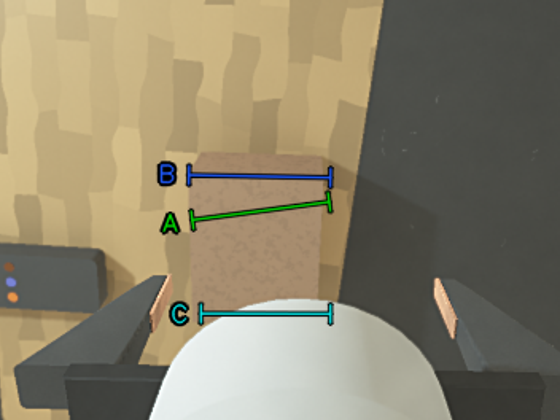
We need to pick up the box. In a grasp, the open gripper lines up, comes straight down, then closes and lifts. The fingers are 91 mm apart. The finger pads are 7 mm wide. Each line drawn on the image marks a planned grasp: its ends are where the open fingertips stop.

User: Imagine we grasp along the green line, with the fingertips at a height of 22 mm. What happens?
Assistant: It's held firmly, and lifts cleanly.
